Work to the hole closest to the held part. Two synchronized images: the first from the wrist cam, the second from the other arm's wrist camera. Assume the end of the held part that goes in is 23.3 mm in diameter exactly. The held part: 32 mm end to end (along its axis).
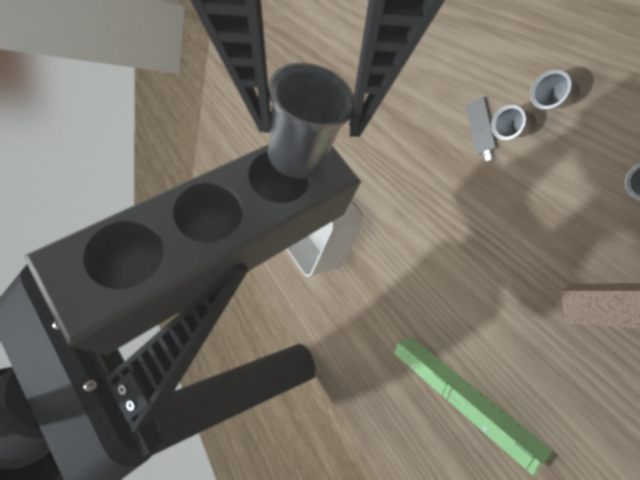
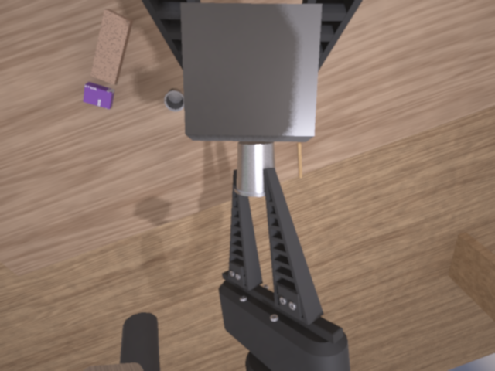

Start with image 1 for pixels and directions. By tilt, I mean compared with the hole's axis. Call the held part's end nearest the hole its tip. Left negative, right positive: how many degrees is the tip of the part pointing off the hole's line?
-3°

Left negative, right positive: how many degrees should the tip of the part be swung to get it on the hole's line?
3°

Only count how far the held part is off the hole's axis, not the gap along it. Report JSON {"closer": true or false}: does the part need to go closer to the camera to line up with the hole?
{"closer": true}

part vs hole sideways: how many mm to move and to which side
5 mm, left

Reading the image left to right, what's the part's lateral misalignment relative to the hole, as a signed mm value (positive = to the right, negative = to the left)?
+5 mm

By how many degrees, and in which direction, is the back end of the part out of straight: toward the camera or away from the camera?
5°, away from the camera
